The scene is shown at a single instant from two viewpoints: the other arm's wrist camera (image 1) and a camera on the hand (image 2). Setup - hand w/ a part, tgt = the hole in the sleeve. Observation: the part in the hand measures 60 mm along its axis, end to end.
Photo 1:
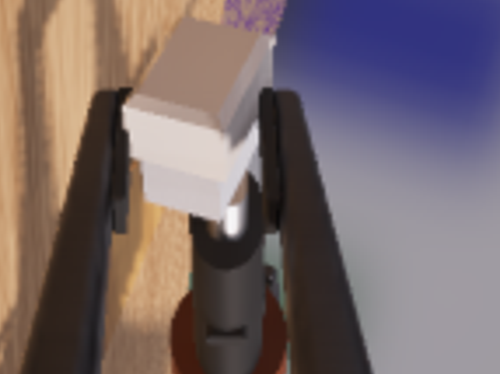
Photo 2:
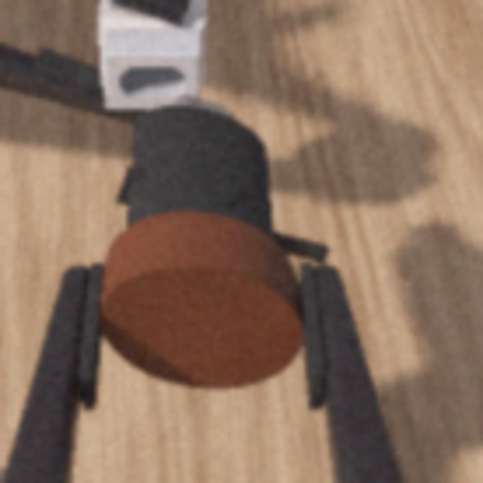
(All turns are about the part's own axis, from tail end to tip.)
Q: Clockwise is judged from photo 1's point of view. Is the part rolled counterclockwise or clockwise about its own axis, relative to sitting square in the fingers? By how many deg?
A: Counterclockwise, 19.0°
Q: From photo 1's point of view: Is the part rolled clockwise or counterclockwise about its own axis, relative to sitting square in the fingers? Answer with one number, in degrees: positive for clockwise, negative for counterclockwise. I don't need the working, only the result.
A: -19.0
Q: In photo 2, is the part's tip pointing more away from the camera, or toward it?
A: Away
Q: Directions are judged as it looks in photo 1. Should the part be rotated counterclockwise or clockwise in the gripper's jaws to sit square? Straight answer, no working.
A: Clockwise
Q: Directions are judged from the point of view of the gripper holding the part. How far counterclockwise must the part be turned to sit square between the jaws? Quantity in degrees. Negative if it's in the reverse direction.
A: +19.0
